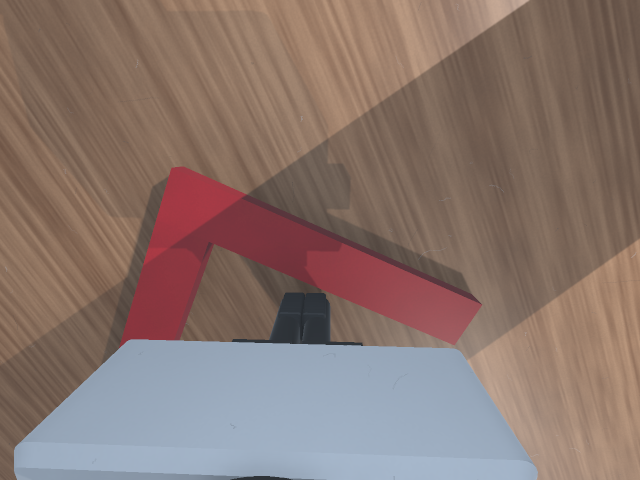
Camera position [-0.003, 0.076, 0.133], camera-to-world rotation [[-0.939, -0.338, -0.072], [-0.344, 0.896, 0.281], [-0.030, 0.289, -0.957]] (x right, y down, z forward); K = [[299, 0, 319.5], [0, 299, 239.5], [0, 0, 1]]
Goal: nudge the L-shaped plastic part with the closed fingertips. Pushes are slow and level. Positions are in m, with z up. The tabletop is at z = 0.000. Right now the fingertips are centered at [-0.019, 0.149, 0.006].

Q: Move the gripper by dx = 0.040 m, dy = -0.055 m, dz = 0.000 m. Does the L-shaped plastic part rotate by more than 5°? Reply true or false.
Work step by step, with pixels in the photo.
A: The push goes from [305, 311] to [258, 171].
In the photo, it goes mostly up.
The center of mass is at [249, 287].
The push's line passes right of the center of mass.
Pushing up, right of the center of mass, turns it counterclockwise.
Answer: true
